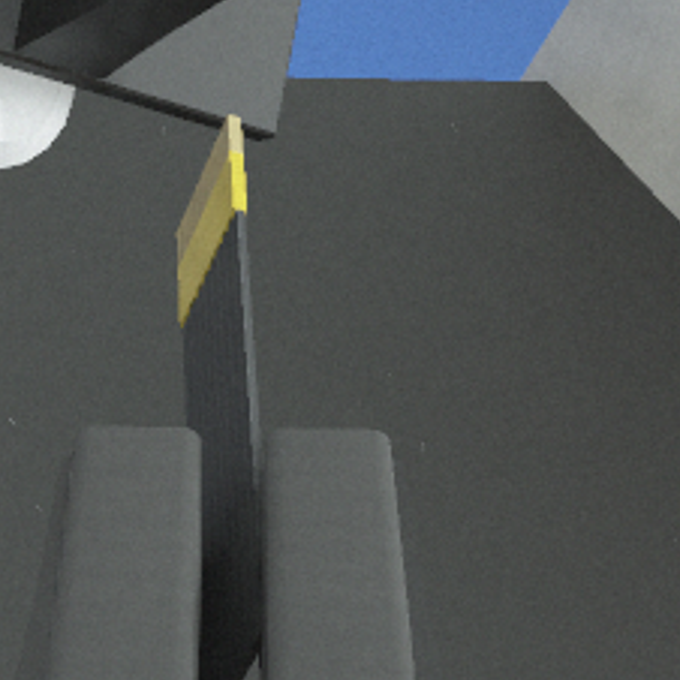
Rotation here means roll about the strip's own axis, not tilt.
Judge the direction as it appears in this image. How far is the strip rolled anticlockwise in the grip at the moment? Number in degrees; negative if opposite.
-20
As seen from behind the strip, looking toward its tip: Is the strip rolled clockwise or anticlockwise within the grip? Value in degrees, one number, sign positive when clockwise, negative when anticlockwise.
20
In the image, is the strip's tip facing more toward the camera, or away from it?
away
